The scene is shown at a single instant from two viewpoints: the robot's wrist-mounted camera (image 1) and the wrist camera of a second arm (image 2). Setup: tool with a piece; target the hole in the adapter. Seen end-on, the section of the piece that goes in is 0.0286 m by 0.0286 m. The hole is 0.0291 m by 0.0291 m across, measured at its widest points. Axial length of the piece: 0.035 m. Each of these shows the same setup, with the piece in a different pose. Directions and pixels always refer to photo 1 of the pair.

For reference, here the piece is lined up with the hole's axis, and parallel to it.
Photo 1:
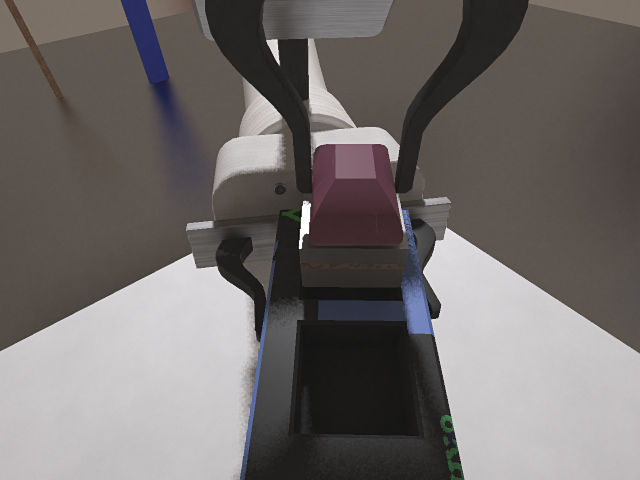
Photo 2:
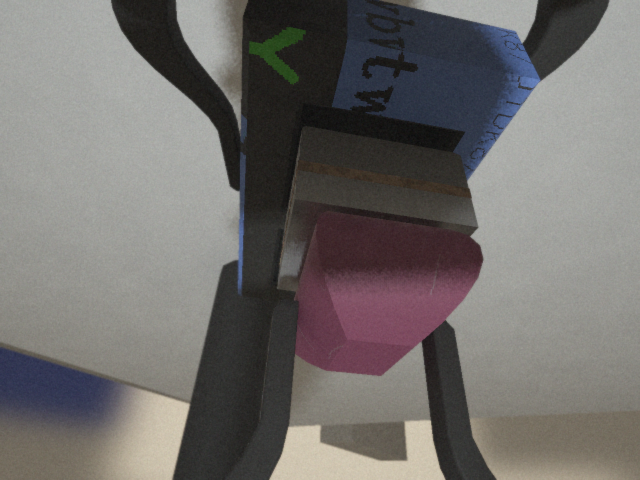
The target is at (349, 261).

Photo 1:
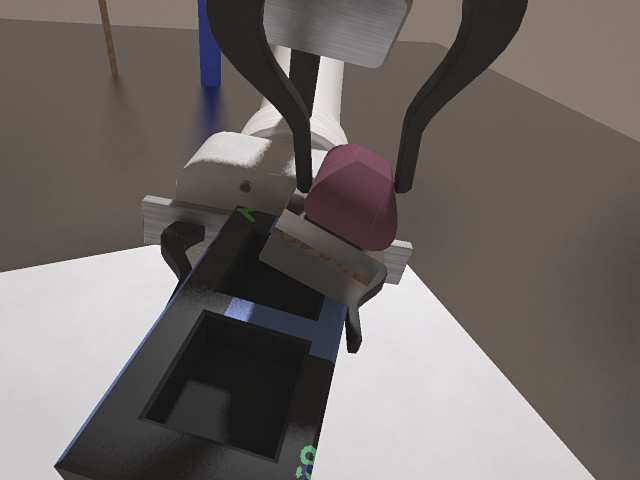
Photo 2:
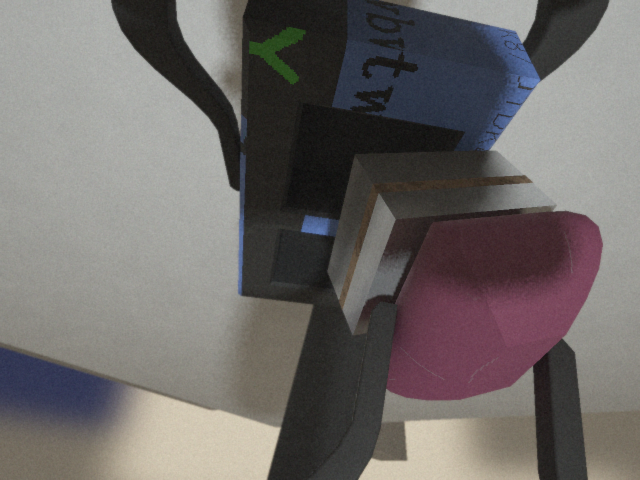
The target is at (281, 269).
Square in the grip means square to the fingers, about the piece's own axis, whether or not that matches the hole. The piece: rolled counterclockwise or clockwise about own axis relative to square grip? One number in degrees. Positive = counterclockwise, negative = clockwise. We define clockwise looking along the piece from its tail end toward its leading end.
-7
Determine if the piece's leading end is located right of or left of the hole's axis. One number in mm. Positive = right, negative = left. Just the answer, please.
9
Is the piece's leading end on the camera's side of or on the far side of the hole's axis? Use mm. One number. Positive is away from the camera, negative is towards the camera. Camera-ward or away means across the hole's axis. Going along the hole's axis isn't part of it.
-1
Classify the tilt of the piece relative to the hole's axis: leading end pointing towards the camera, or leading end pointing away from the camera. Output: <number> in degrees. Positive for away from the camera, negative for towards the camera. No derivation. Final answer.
-10
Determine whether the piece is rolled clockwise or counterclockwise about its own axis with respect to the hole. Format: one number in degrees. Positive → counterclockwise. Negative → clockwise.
1
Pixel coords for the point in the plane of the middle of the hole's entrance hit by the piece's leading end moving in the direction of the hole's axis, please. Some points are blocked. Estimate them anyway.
(307, 276)
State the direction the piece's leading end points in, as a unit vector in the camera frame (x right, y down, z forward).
[-0.48, 0.74, 0.47]
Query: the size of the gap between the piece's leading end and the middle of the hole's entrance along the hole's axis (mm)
8 mm

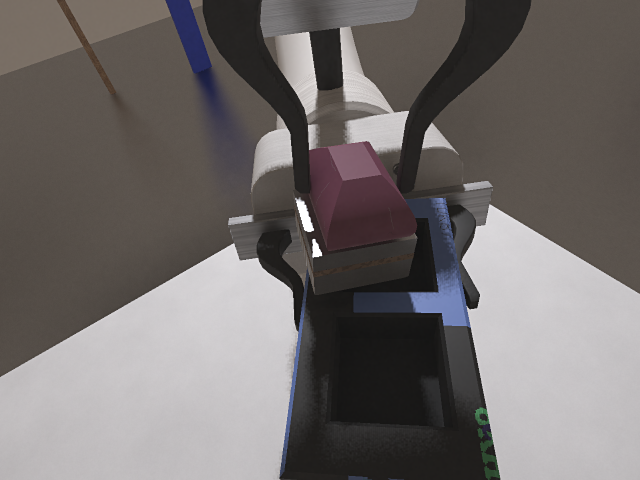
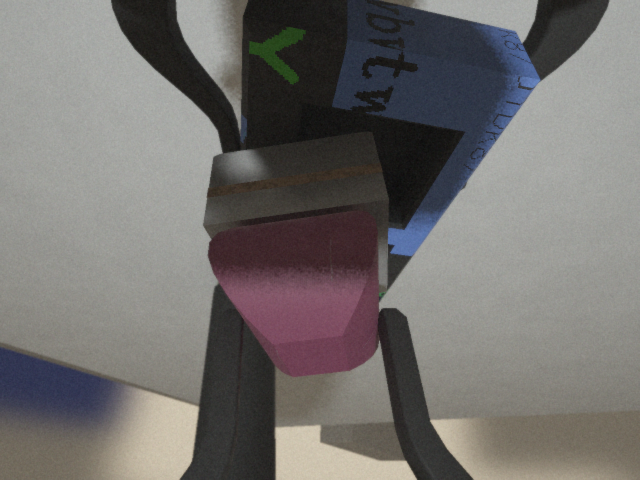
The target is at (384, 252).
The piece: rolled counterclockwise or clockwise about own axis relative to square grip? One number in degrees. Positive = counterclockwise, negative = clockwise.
14
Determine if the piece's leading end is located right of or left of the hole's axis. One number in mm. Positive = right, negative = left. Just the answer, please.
-11
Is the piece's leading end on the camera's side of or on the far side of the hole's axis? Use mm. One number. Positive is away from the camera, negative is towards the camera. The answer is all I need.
-3
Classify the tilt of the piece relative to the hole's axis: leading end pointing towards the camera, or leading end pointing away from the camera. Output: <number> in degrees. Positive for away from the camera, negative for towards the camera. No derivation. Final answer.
-3
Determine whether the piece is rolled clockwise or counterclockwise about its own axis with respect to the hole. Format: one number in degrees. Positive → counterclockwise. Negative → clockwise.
18
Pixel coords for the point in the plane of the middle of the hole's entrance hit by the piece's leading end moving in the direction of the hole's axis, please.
(349, 261)
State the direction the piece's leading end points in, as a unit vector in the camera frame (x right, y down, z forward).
[0.02, 0.70, 0.71]
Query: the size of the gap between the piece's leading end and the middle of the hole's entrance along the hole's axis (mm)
4 mm

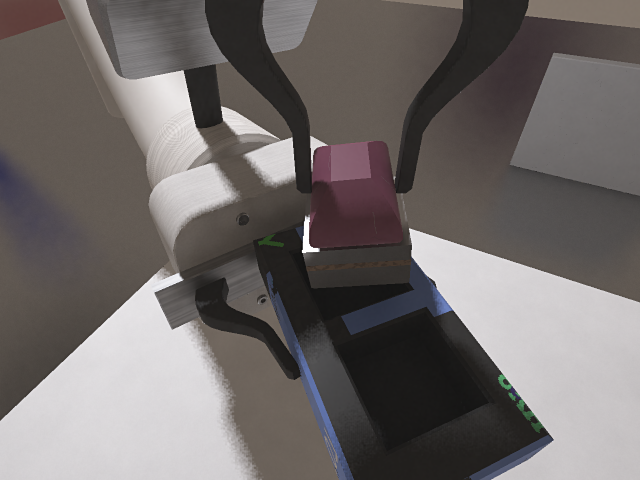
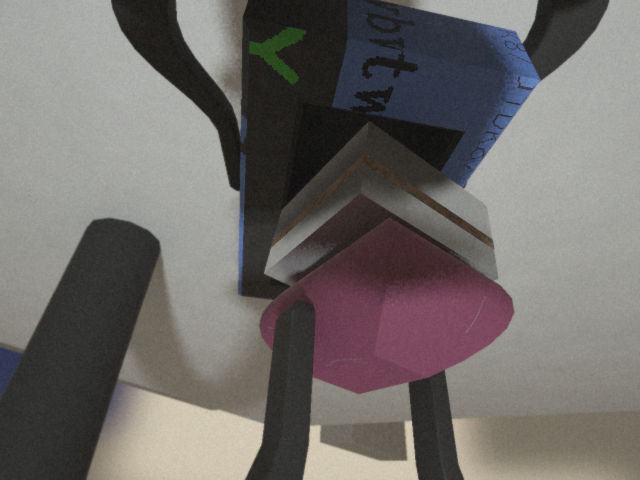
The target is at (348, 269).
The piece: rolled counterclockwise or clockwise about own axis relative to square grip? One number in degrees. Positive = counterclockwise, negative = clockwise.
0
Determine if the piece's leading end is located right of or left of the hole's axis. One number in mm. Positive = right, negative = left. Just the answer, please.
3
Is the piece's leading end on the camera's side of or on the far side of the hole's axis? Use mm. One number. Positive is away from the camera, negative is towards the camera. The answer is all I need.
2
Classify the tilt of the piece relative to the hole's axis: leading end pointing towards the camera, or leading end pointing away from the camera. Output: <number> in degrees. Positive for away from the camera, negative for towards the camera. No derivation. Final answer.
2
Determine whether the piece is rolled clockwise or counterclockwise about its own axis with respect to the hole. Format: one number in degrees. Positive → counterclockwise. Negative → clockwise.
-23
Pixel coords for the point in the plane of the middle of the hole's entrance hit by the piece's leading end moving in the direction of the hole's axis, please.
(356, 265)
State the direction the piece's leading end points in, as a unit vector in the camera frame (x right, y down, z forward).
[0.13, 0.68, 0.73]
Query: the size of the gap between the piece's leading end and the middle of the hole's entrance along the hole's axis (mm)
7 mm

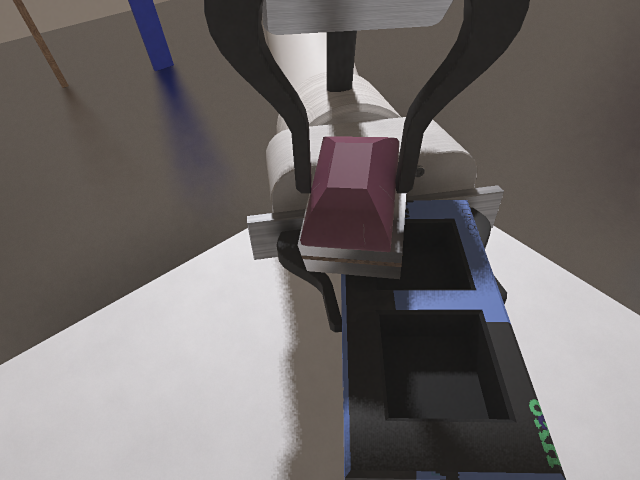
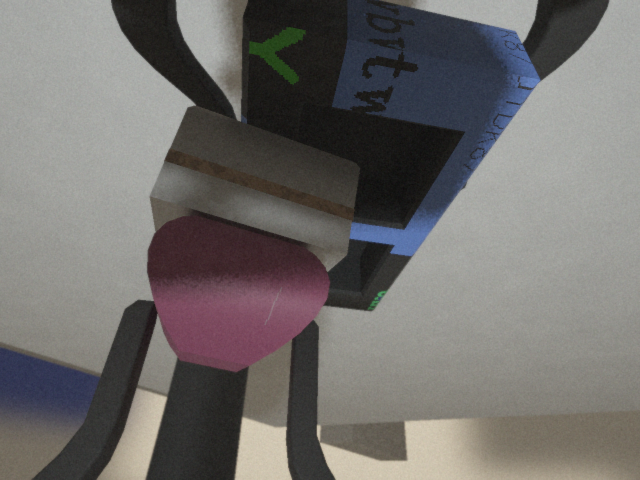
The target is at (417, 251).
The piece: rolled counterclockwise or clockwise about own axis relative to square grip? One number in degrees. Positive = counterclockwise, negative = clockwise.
-8
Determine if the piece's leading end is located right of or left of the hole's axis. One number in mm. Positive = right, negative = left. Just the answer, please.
-20
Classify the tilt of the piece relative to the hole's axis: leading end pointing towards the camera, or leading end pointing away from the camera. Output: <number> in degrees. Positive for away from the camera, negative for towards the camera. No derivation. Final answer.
11
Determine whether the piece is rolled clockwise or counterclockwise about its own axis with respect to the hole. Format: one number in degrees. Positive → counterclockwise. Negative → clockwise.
-9
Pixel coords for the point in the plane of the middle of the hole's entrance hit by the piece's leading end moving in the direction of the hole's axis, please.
(357, 249)
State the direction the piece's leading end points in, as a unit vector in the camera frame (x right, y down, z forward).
[0.14, 0.52, 0.84]
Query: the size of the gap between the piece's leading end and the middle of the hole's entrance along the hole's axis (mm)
6 mm
